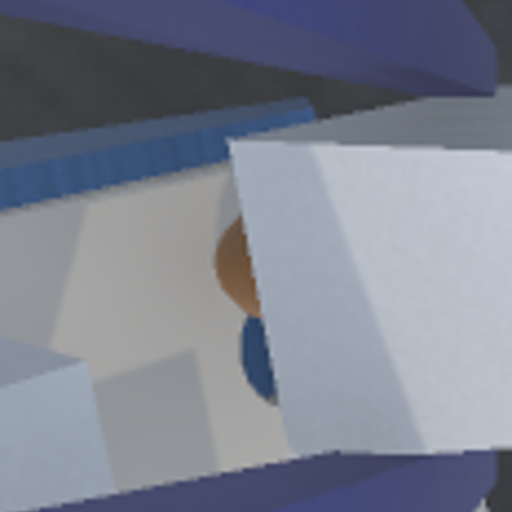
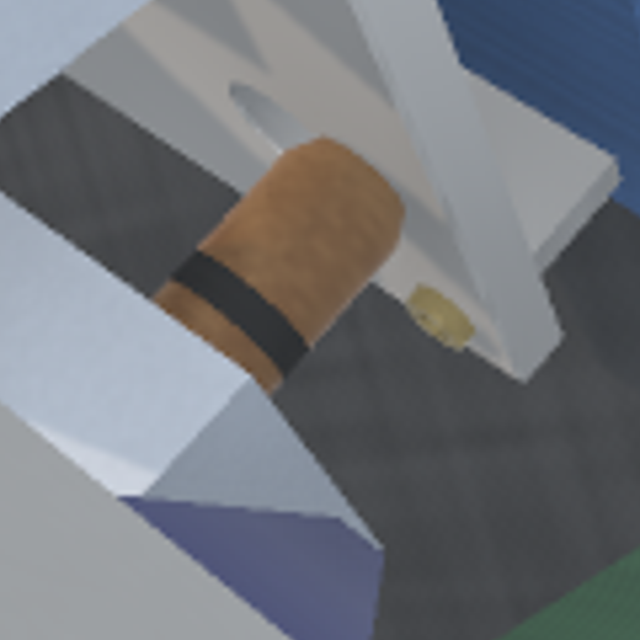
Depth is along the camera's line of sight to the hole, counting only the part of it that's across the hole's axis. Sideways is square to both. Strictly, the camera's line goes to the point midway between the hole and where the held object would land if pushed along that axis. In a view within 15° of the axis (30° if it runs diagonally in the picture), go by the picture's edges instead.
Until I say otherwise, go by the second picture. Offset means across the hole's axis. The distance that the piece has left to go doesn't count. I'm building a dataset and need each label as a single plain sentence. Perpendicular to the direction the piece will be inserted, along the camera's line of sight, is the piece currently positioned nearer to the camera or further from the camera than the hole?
It is positioned nearer to the camera.

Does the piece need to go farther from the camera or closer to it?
Farther from the camera, by 6.2 mm.

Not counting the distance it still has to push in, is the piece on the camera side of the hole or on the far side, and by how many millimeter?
On the camera side, 6.2 mm.

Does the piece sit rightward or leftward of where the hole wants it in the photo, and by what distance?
Rightward, 4.9 mm

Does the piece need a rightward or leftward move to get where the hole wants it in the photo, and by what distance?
Leftward, 4.9 mm
